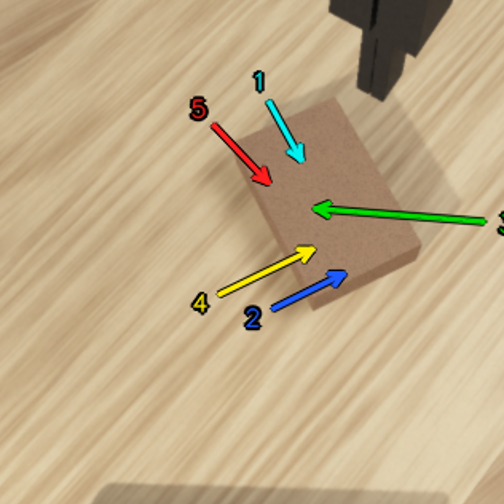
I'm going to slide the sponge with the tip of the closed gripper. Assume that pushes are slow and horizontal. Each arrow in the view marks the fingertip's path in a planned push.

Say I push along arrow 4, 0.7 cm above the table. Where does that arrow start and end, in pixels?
From (219, 294) to (312, 249)

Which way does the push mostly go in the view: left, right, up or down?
right

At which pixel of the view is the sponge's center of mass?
(324, 201)

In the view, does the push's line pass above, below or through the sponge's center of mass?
Below it

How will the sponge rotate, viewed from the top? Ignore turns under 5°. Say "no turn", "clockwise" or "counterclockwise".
counterclockwise
